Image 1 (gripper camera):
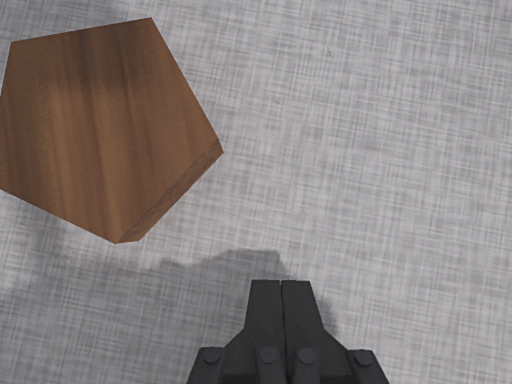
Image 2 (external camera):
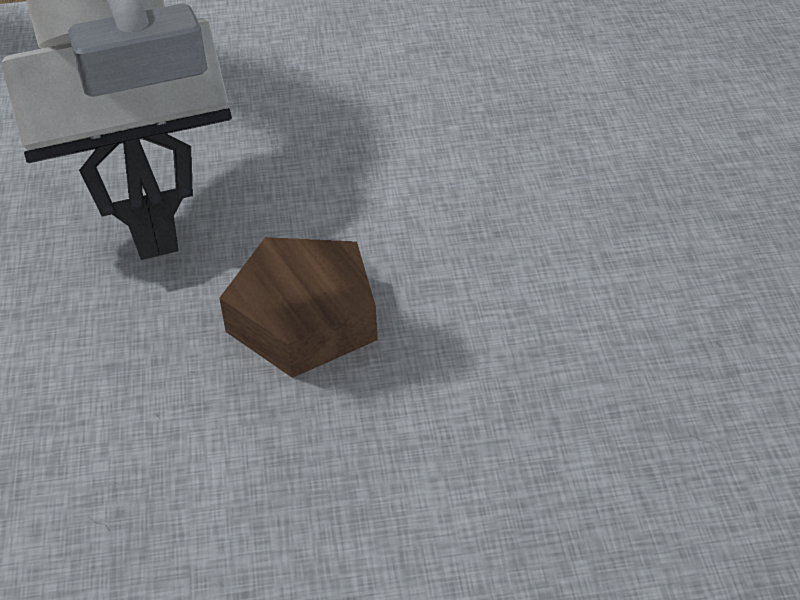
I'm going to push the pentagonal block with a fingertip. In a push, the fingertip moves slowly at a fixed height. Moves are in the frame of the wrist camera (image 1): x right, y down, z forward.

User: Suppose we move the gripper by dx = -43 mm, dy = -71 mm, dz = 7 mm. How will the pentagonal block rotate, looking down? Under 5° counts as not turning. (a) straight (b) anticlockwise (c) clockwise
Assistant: b

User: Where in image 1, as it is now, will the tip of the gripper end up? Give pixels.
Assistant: [162, 99]

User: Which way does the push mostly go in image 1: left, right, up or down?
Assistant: up

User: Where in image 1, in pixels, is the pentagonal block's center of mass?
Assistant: [110, 132]

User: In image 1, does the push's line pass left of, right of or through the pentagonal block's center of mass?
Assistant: Right of it
